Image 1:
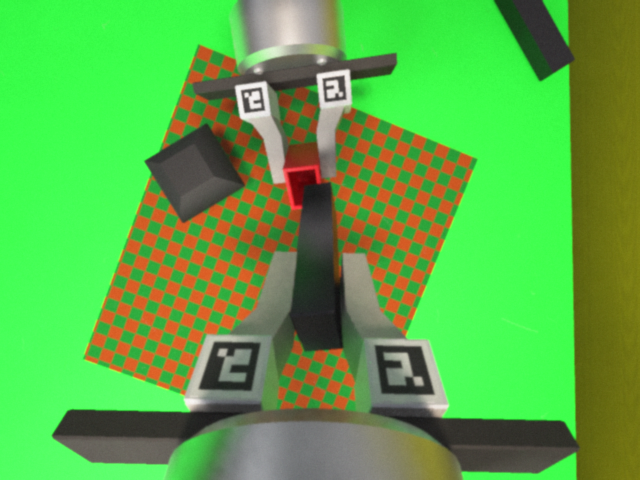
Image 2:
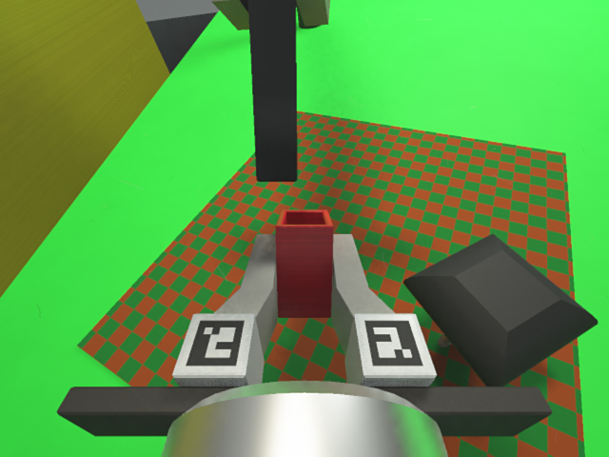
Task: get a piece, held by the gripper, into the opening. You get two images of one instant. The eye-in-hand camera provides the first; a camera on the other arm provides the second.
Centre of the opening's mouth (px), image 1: (304, 188)
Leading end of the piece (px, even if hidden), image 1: (320, 200)
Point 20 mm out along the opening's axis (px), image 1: (302, 207)
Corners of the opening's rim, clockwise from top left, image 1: (287, 172), (315, 169), (320, 203), (294, 206)
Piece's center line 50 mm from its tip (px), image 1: (319, 265)
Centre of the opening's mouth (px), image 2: (304, 216)
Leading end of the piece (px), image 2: (278, 179)
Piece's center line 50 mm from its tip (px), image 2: (274, 23)
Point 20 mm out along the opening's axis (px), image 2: (304, 164)
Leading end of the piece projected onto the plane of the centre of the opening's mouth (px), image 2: (279, 216)
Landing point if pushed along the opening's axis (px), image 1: (321, 187)

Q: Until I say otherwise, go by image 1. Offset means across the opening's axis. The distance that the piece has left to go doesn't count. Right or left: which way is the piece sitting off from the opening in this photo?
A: right

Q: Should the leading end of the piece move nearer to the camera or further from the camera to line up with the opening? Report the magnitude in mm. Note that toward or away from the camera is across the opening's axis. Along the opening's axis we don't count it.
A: Further, 2.0 mm

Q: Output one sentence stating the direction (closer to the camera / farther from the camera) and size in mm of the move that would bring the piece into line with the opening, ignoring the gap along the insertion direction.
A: Move it 2.0 mm farther from the camera.

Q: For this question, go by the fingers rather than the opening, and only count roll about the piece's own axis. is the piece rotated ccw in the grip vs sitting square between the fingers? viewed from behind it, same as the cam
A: yes

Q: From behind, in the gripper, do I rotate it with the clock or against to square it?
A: with

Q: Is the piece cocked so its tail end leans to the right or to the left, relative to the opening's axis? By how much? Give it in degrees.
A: 0°

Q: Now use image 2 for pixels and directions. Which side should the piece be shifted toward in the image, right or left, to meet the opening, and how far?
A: Right, 9.7 mm
